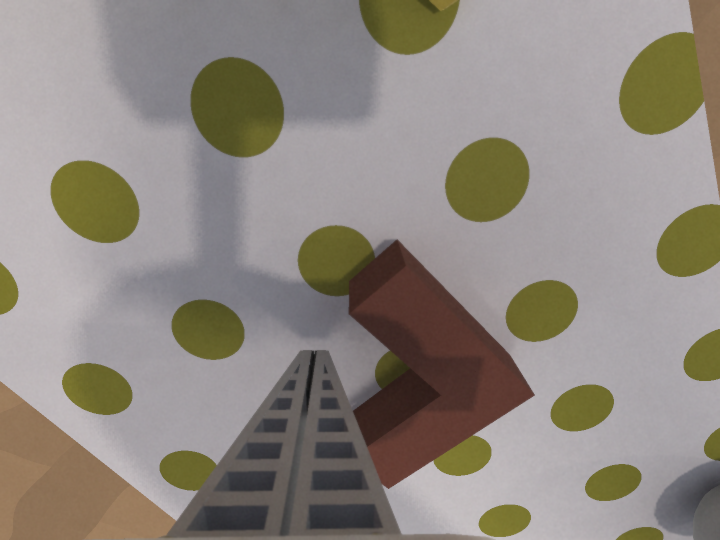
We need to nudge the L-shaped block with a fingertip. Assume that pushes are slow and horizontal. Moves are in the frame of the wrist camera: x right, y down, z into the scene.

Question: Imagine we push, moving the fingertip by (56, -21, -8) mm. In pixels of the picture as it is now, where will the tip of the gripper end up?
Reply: (477, 308)

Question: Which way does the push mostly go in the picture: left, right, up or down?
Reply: right

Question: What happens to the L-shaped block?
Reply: It slides, and turns clockwise by about 45° (seen from above).

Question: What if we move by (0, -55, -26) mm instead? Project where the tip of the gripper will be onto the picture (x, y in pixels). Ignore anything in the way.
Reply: (304, 195)
